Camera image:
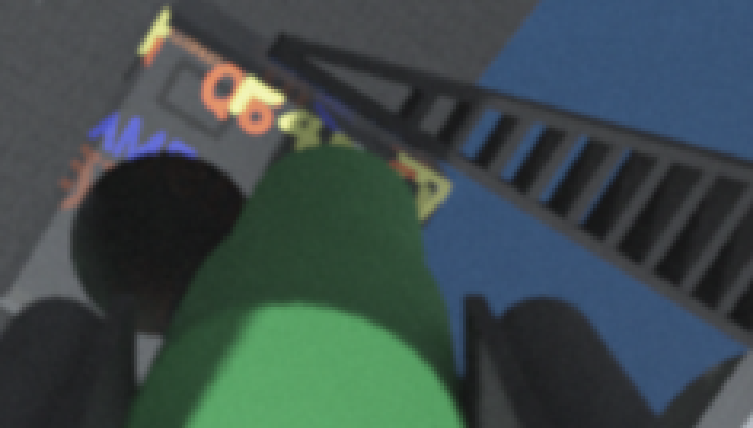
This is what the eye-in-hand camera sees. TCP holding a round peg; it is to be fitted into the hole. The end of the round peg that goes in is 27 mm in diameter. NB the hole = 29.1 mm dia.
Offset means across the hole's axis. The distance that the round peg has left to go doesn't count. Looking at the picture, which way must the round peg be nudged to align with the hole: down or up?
Down
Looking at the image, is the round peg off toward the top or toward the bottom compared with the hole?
It's off toward the top of the image.
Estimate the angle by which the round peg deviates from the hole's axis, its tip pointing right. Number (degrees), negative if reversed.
3
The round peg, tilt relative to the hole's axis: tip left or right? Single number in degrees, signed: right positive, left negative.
3
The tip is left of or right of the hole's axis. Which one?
right
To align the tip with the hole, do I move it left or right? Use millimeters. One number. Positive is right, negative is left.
-25.2
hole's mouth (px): (165,245)
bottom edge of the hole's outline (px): (167,338)
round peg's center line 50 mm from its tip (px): (318,316)
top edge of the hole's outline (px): (164,150)
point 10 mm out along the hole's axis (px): (159,259)
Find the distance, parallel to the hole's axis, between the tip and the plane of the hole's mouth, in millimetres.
Hard to tell from nearly end-on: roughly 0 to 17 mm. A side view would settle it.
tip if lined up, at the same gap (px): (165,246)
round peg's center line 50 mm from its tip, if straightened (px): (340,317)
